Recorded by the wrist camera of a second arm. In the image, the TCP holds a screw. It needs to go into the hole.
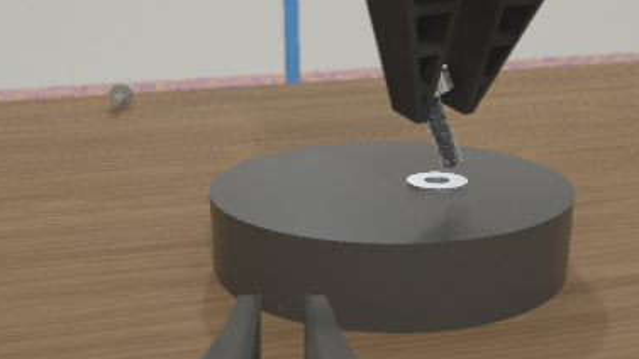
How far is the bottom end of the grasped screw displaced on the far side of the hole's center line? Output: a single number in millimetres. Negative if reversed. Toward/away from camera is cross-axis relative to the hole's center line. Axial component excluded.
-10.3
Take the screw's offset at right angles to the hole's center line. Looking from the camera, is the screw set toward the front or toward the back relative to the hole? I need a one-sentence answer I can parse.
It is set toward the front.
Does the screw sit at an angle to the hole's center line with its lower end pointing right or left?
right
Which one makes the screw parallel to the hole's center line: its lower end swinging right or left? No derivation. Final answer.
left
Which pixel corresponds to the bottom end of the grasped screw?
(452, 165)
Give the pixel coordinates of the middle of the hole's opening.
(437, 180)
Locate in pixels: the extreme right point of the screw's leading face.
(463, 162)
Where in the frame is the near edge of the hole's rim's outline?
(436, 183)
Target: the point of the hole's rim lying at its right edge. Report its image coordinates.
(450, 180)
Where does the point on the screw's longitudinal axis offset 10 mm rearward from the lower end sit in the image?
(441, 132)
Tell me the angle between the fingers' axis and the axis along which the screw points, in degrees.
31
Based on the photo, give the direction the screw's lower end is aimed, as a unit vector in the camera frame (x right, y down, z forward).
[0.37, 0.89, 0.28]
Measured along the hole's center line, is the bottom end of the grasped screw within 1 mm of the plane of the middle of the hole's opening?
no
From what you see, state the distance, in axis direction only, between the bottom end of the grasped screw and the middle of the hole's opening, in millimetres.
7.0
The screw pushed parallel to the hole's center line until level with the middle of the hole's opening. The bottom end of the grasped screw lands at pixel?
(451, 190)
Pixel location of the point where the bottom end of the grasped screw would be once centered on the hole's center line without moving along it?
(437, 156)
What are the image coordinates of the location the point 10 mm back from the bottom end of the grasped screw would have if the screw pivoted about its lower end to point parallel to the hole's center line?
(454, 130)
